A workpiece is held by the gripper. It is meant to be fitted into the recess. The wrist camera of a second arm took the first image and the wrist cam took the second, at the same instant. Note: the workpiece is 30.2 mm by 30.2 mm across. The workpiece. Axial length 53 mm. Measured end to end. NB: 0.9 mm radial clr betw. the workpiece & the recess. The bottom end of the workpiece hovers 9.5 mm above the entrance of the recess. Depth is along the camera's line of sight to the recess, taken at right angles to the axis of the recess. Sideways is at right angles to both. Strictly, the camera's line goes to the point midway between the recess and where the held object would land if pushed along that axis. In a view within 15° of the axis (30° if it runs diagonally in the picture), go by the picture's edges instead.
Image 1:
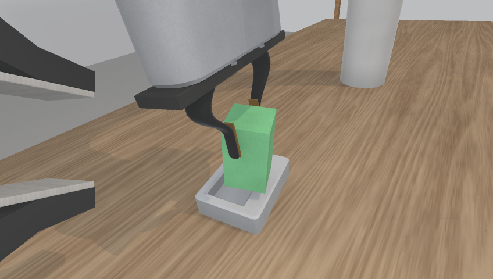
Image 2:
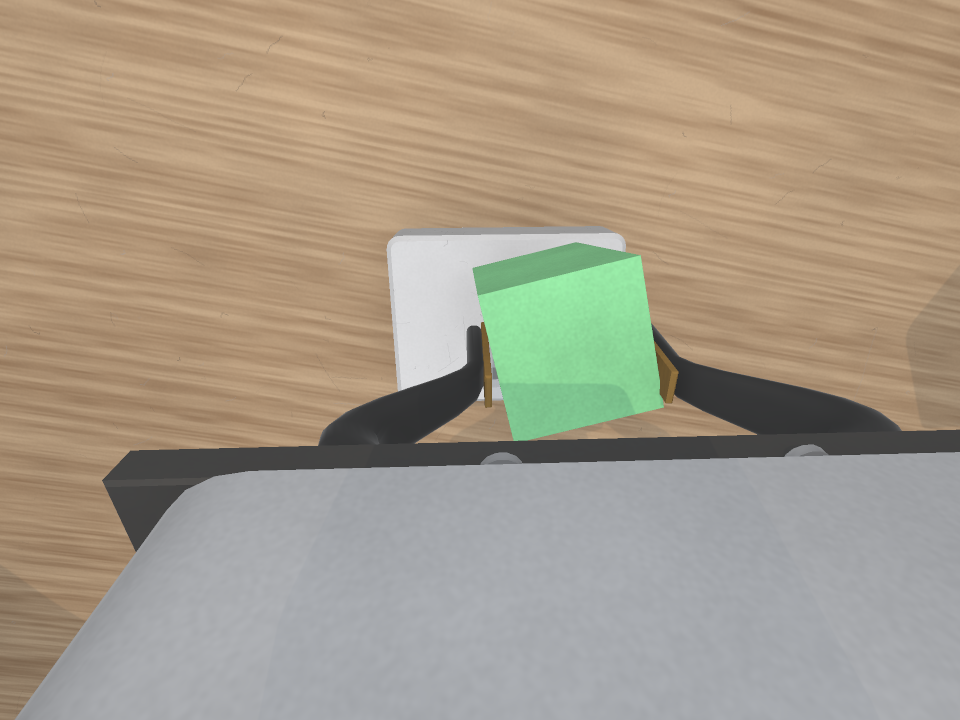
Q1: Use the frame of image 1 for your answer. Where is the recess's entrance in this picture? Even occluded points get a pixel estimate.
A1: (234, 183)

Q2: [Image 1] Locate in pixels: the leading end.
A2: (249, 175)

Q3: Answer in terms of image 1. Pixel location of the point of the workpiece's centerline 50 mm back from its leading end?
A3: (250, 120)

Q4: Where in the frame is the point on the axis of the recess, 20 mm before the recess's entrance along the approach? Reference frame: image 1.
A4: (231, 164)

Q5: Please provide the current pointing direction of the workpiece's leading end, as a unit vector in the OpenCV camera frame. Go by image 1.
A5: [-0.01, 0.80, 0.60]

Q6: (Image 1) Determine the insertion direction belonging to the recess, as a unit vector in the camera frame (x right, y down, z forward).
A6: [0.09, 0.82, 0.56]

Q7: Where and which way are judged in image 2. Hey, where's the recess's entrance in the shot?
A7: (542, 335)

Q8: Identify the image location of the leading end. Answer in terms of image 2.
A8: (534, 306)

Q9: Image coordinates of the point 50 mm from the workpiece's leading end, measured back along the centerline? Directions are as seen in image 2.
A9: (571, 350)

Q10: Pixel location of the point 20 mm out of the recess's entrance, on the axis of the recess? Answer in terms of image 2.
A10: (553, 358)

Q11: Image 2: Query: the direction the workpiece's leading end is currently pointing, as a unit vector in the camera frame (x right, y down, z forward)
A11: [-0.04, -0.26, 0.96]

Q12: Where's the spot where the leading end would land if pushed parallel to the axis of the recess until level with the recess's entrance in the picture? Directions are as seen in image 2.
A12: (530, 297)

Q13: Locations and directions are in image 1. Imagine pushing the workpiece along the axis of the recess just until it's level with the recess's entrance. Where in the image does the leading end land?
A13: (250, 184)

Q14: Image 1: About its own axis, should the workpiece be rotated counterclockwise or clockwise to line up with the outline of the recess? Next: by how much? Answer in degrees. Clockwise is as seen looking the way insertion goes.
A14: Clockwise, 13°

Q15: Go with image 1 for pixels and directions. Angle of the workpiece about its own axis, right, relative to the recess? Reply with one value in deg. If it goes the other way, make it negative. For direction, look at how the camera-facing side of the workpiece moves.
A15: 13

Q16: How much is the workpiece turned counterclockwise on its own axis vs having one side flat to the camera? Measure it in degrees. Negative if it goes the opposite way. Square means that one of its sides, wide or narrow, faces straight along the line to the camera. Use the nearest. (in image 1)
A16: -12

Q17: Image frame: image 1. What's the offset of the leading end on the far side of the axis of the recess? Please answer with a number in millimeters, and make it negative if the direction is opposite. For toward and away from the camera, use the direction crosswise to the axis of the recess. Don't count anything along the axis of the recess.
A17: -3.2

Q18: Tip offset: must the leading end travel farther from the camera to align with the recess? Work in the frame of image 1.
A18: Yes

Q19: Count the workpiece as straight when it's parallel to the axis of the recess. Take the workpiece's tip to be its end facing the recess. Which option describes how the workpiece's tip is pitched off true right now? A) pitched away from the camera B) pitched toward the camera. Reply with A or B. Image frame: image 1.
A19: A

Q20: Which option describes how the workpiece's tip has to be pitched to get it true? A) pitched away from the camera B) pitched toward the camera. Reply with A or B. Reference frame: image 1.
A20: B

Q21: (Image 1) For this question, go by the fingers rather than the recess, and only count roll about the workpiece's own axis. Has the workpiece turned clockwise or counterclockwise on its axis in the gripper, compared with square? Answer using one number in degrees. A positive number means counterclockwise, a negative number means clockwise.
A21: 13

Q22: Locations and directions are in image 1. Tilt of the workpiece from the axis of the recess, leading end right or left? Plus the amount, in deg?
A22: Left, 5°

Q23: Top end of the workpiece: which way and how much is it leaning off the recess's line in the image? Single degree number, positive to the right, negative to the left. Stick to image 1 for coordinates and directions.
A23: 5°
